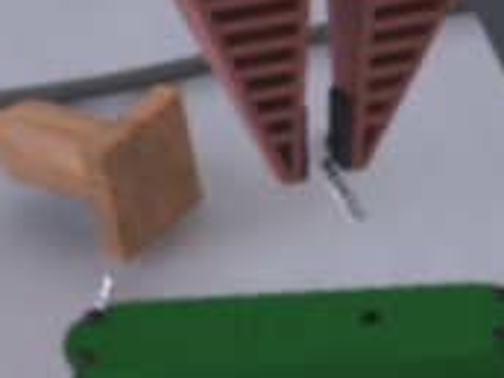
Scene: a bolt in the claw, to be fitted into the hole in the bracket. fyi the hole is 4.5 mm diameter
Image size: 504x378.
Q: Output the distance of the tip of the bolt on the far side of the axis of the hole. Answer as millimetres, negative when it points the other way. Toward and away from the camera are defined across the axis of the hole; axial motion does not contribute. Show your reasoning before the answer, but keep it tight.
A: Tip at (359, 218), hole at (370, 317)
Gap along the axis ≈ 24.0 mm
Pushed straight in, it lands at (375, 317)
Its miss has a component of 0.7 px towards the camera
Scale that way ≈ 2.81 px/mm
Offset = 0.7 / 2.81 = 0.2 mm
Answer: -0.2

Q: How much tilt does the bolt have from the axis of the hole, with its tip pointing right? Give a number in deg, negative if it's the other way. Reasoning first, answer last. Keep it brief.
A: Tip at (359, 218)
20 mm back along its center line: (313, 147)
If it were straight, that would be at (344, 130)
The difference has a component of 34.1 px left
At about 5.23 px/mm, that's 34.1 / 5.23 = 6.5 mm
Its top leans asin(6.5 / 20) = 19° that way, so its tip points right
Answer: 19

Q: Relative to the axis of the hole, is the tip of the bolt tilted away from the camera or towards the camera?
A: away
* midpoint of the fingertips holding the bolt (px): (318, 170)
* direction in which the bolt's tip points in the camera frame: [0.33, 0.57, 0.75]
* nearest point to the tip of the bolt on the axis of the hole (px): (354, 218)
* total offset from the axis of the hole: 0.9 mm
